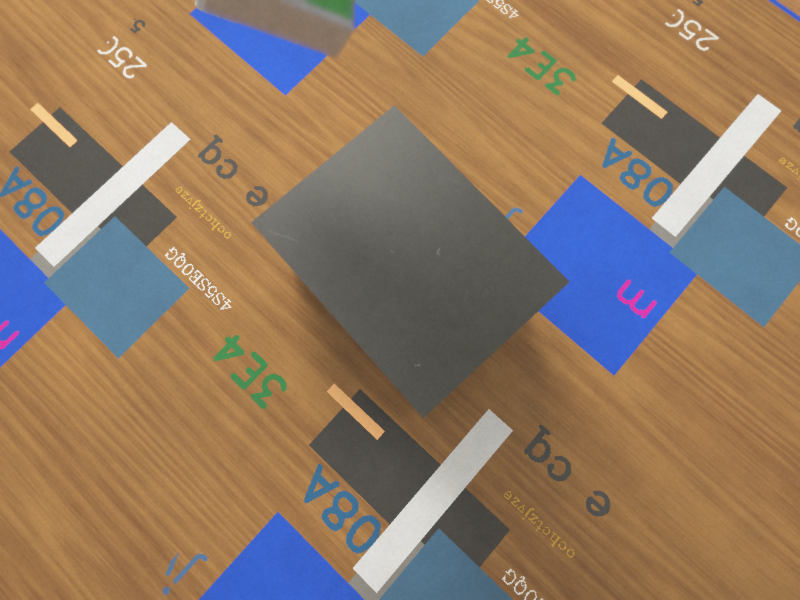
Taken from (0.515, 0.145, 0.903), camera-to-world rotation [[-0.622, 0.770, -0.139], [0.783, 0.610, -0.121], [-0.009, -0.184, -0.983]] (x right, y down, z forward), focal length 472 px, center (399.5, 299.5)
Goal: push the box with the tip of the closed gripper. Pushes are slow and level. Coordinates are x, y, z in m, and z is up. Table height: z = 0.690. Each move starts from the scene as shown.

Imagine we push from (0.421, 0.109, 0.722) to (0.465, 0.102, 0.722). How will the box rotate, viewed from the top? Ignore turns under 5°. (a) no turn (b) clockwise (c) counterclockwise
c

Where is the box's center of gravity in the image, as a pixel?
(407, 273)

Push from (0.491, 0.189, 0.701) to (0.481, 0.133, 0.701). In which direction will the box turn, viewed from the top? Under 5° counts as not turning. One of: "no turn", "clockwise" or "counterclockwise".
no turn

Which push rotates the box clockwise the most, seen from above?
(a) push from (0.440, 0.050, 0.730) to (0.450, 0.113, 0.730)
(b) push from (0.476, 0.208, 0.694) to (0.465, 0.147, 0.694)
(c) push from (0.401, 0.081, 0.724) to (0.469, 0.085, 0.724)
(a)
